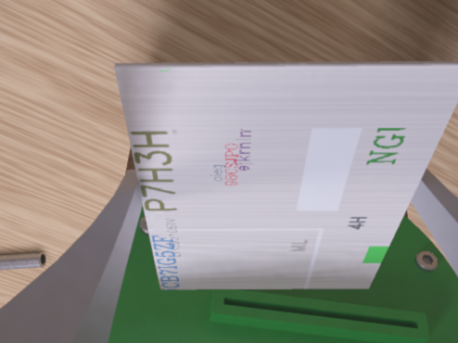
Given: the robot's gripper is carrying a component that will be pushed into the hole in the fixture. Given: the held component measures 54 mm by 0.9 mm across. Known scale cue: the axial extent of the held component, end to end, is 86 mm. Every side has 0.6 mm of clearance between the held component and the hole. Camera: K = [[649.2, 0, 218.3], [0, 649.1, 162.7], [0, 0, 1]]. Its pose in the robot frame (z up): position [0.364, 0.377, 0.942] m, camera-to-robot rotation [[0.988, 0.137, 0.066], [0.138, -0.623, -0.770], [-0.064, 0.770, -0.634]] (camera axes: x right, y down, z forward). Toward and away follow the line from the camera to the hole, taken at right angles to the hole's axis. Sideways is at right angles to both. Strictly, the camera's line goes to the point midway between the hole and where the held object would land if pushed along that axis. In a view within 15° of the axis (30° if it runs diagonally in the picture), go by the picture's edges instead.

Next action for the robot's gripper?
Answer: Swing the component's back end 5° right and 9° away from the camera, pivoting on its tip. Turn it 4° clockwise, as seen from its back end. Move the component 16.5 mm right and 8.9 mm away from the camera. Then guide it straight in.

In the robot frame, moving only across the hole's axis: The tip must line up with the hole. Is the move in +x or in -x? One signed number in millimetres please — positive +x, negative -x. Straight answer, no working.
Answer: 18.7

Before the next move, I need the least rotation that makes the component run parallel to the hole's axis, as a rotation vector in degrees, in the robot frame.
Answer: [-6, 0, -8]

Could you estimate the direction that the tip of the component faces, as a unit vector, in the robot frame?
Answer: [0.14, -0.98, -0.11]

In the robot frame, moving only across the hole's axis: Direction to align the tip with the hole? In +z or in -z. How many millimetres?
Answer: 1.5 mm -z

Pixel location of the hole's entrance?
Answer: (321, 313)

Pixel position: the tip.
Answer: (264, 287)

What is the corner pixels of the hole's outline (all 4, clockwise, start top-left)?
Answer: (225, 297), (416, 321), (417, 328), (224, 304)

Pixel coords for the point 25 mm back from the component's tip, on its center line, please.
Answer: (270, 244)

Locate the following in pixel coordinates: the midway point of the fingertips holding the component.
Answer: (275, 181)

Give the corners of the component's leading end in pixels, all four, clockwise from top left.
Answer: (166, 286), (362, 285), (363, 288), (166, 289)

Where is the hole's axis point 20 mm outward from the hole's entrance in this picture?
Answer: (342, 278)

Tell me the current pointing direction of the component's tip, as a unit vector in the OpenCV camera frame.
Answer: [0.01, 0.55, 0.83]

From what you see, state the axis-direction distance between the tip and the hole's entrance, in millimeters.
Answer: 12.8

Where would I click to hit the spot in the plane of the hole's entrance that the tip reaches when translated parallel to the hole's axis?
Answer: (255, 309)

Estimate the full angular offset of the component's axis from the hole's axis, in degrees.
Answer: 10
